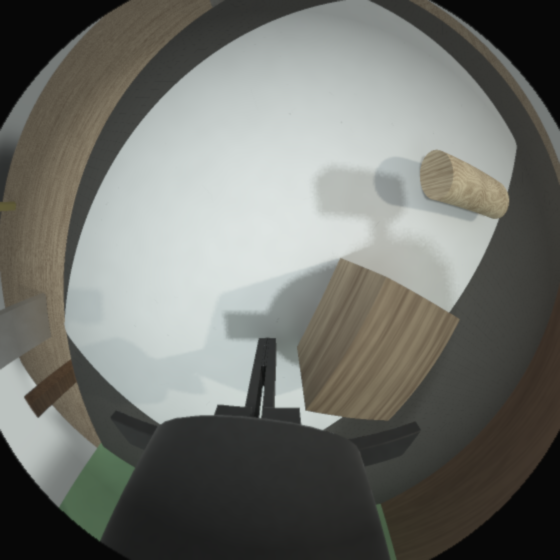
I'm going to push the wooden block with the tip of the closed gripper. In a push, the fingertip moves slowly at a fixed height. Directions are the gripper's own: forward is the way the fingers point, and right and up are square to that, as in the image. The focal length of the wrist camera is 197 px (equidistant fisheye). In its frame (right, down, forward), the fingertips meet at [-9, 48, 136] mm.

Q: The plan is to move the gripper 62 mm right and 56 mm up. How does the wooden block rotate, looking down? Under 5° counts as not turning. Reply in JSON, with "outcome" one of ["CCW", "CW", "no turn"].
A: {"outcome": "CW"}
